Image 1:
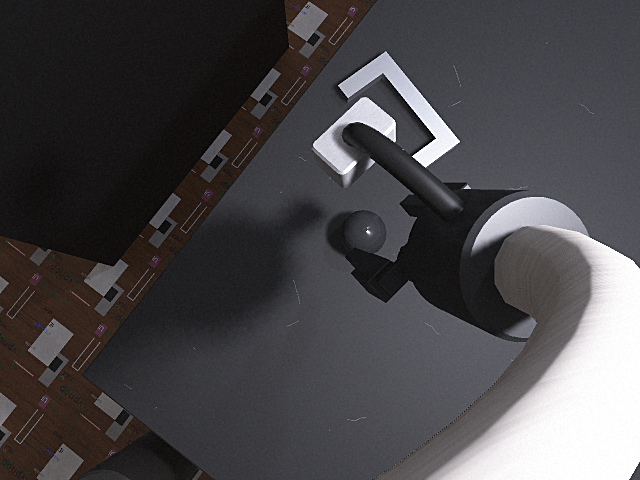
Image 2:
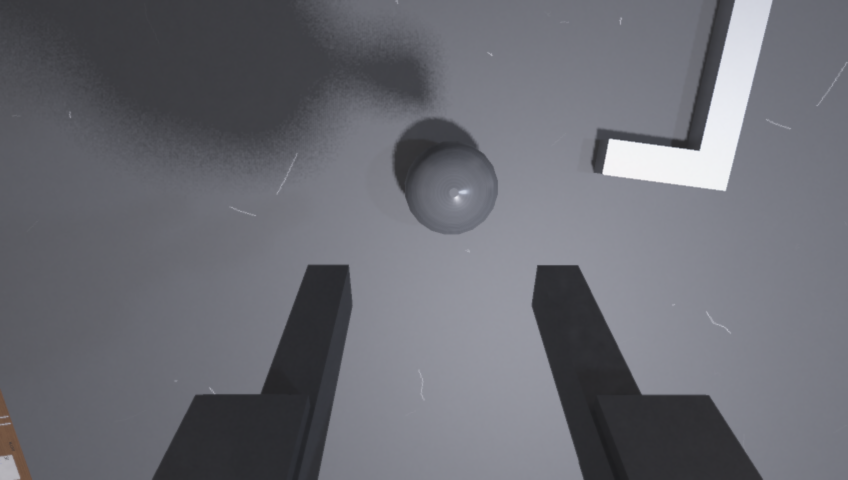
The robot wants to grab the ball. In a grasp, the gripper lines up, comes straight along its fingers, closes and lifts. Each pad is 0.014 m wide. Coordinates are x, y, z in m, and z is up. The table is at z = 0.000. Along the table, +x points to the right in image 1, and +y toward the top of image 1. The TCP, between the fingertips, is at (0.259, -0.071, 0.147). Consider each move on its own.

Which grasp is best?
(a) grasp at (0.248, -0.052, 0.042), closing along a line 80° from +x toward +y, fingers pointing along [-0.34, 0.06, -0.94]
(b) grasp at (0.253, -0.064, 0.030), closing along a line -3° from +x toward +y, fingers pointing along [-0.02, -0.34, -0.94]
(b)

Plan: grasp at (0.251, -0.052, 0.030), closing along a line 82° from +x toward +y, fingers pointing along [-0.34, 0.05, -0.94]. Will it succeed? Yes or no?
Yes

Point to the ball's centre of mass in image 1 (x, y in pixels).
(363, 233)
